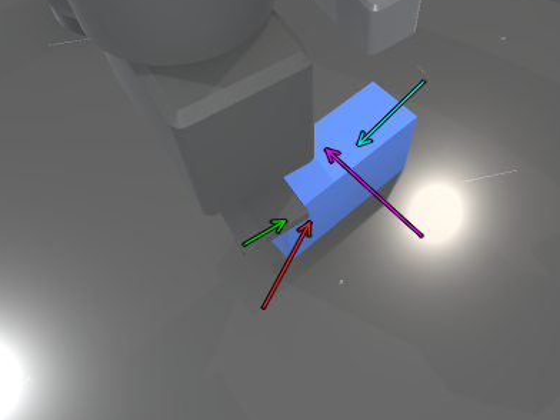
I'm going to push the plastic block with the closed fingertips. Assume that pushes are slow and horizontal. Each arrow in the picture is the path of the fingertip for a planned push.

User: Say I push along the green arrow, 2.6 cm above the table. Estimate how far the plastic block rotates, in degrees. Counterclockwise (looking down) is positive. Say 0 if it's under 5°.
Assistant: 0
